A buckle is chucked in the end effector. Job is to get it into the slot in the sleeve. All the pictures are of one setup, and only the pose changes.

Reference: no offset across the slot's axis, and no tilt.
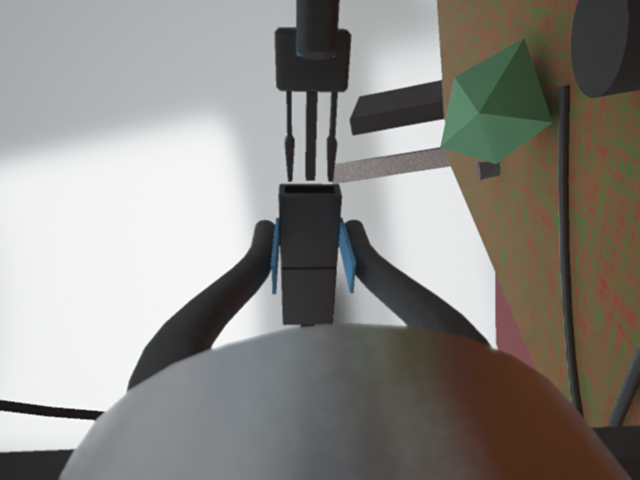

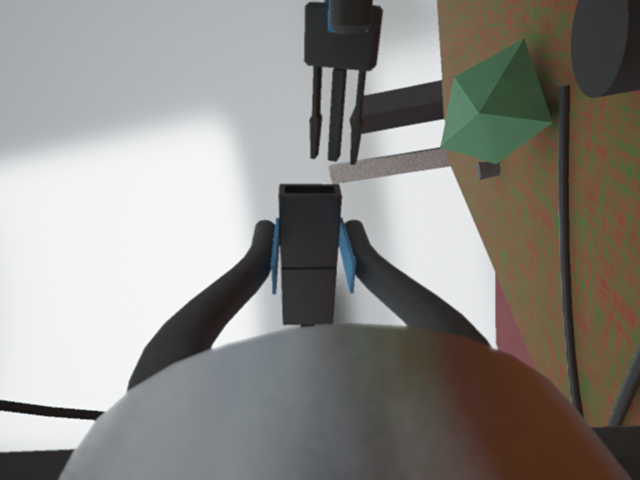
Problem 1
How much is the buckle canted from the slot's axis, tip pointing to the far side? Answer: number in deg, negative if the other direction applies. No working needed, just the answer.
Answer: 0.0
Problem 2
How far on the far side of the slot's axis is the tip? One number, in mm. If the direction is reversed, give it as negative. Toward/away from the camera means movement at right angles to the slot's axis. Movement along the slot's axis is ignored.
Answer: +2.9
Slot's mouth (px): (309,189)
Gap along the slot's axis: 9.9 mm
